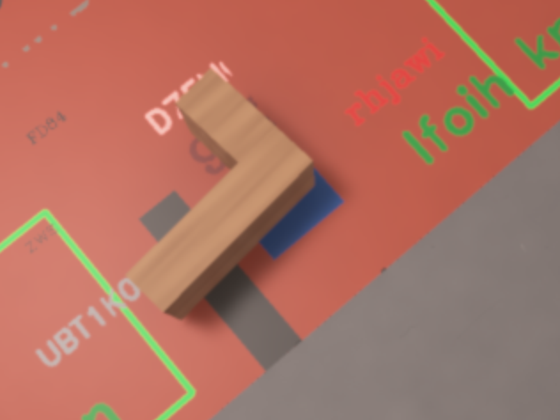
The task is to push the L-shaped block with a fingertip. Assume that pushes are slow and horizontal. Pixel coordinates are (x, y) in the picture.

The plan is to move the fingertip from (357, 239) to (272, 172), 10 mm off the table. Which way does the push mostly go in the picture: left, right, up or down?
left

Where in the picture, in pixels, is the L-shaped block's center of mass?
(227, 197)

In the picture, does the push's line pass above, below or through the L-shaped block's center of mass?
Above it

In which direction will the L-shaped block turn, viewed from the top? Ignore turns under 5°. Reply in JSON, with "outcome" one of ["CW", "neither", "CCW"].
{"outcome": "CCW"}
